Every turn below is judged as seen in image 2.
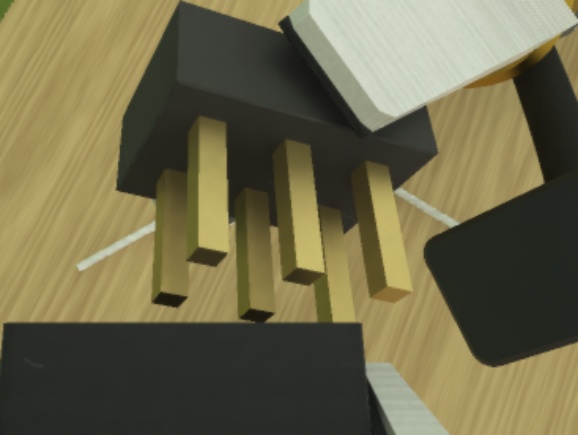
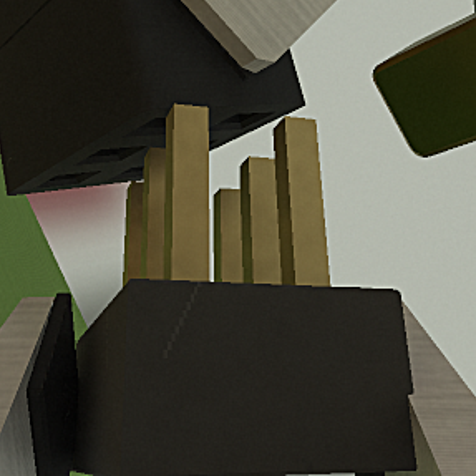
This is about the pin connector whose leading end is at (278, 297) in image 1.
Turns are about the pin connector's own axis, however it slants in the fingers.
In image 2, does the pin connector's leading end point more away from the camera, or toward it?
Away

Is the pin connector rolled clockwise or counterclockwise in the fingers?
Clockwise
